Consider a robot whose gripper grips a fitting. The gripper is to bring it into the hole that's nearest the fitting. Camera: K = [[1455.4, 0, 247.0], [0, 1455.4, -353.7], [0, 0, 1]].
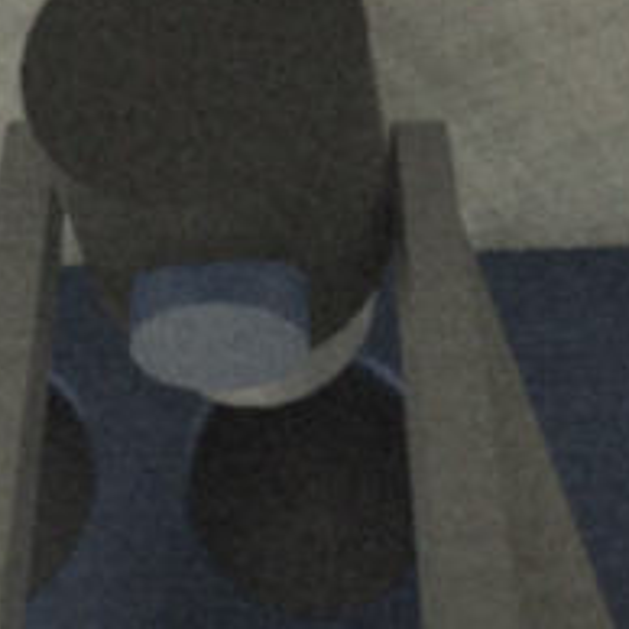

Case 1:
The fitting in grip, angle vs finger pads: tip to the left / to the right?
Right
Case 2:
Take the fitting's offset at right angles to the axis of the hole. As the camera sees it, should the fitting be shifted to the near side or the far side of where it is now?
the near side
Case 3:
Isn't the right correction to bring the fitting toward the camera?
Yes
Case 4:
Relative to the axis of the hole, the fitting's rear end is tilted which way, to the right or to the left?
Left
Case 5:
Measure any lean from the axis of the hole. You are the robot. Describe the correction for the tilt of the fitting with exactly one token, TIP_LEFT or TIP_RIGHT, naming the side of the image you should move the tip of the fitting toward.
TIP_LEFT
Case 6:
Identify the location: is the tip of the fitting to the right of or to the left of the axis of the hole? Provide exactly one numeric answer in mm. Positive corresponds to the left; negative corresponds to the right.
2.7
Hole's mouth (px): (310, 471)
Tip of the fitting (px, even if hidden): (262, 294)
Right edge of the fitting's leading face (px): (369, 276)
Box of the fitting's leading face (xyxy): [156, 194, 370, 405]
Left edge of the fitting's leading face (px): (156, 311)
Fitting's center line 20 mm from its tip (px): (227, 169)
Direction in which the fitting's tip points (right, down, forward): [0.15, 0.78, 0.61]
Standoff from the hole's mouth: 20.1 mm
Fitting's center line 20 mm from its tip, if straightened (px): (247, 167)
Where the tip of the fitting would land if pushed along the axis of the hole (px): (275, 399)
